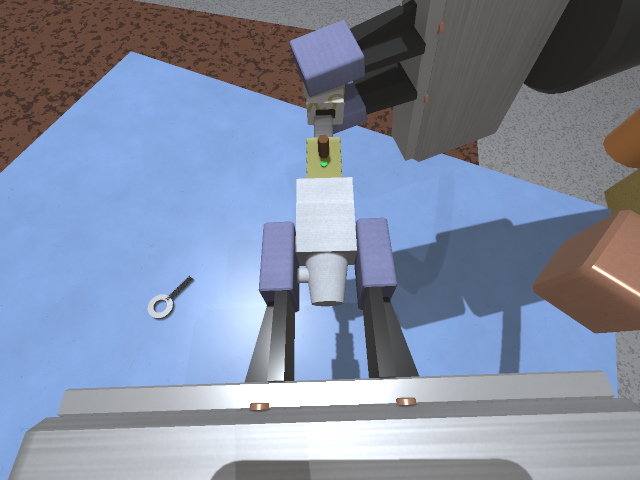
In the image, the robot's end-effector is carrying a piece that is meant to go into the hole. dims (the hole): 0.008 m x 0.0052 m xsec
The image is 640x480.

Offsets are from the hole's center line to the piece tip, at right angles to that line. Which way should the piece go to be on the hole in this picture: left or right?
right

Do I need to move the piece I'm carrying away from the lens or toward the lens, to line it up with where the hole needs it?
I need to move it toward the lens.
